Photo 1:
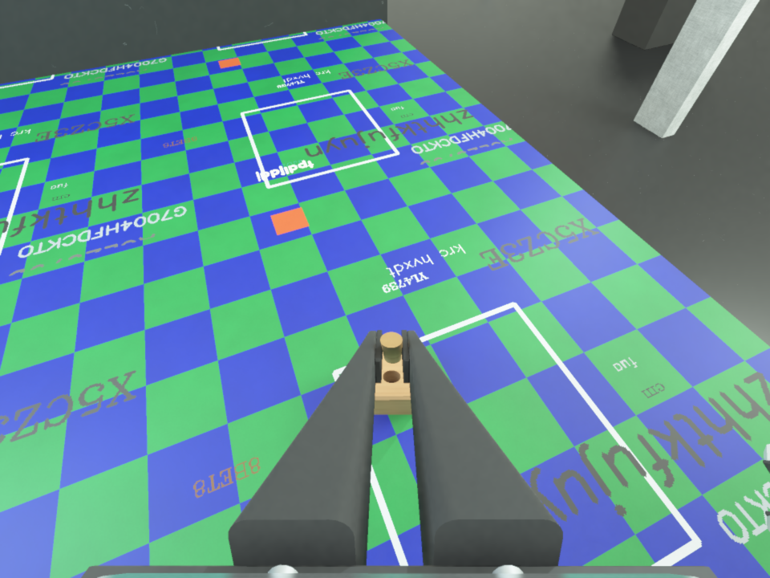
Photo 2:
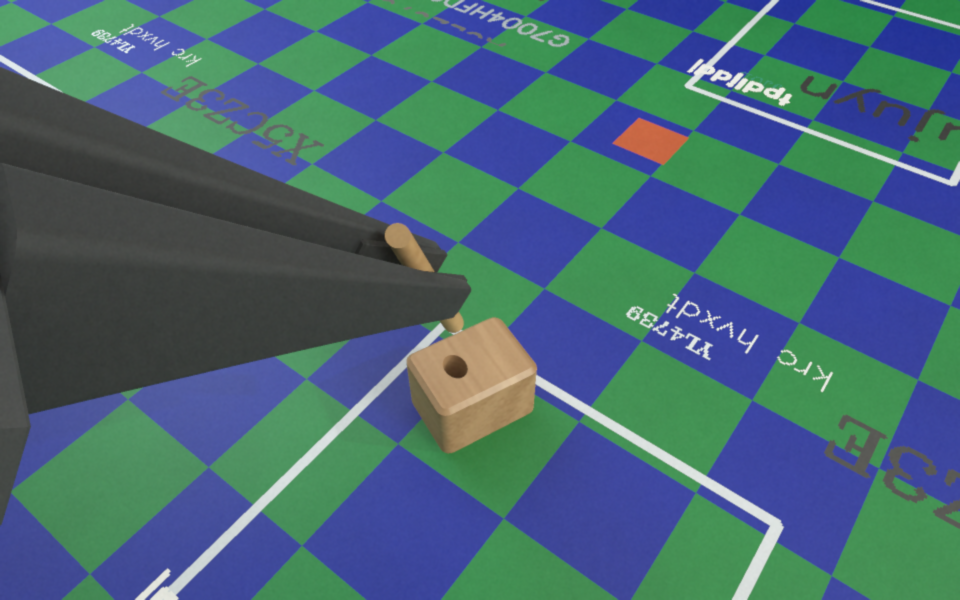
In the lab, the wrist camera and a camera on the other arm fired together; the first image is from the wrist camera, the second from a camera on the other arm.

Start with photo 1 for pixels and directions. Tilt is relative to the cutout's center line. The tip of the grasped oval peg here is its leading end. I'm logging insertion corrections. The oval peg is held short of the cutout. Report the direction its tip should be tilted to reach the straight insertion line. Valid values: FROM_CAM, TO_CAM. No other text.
TO_CAM

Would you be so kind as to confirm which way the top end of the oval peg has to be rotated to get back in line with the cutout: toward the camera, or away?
Away

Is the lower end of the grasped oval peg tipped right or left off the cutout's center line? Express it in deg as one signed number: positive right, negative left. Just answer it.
1

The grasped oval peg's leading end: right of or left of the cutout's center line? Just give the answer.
right

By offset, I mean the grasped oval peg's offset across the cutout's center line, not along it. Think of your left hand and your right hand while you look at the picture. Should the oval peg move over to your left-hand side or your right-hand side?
It should move over to the left-hand side.

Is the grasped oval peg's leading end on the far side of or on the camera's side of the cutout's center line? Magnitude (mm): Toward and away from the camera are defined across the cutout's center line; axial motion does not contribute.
camera's side, 0.4 mm

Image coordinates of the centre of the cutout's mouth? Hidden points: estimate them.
(391, 376)

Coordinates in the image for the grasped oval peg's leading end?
(392, 357)

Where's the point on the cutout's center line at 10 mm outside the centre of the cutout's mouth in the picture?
(391, 368)

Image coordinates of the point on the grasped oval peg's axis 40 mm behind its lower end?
(391, 340)

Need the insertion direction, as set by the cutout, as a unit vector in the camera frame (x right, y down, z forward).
[0.02, 0.61, 0.79]

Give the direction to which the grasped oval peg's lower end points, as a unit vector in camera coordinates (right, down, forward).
[0.03, 0.33, 0.94]

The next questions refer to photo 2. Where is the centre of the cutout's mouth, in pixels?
(455, 366)

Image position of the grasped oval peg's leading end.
(452, 321)

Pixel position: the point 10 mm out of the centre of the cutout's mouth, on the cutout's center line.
(454, 346)

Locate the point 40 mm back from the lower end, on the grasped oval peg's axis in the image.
(399, 238)

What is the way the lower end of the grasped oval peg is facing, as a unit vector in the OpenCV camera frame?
[0.28, 0.51, 0.81]

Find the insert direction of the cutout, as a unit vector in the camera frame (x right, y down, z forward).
[0.00, 0.65, 0.76]

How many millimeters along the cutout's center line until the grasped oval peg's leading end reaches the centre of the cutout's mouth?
22.7 mm

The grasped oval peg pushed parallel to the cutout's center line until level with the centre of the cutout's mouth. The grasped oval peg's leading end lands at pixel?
(455, 368)

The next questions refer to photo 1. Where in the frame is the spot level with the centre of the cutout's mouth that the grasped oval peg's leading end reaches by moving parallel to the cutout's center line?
(392, 377)

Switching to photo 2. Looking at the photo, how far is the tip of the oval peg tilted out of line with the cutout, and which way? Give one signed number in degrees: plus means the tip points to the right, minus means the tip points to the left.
16°

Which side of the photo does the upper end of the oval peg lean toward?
The left.

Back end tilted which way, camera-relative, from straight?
Toward the camera.
